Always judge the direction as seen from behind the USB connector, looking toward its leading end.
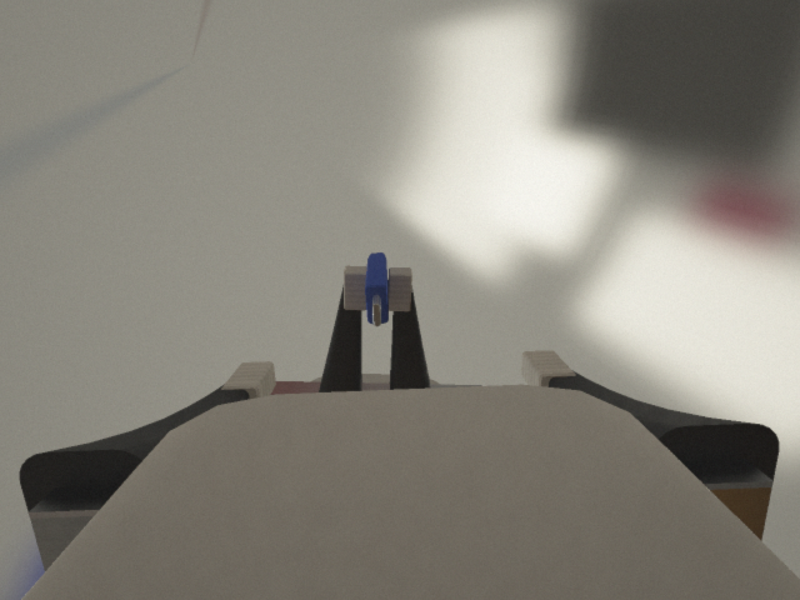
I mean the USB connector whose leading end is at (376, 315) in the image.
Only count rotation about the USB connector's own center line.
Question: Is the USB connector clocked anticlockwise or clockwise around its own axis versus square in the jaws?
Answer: clockwise
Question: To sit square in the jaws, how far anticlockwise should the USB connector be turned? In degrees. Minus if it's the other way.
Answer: 5
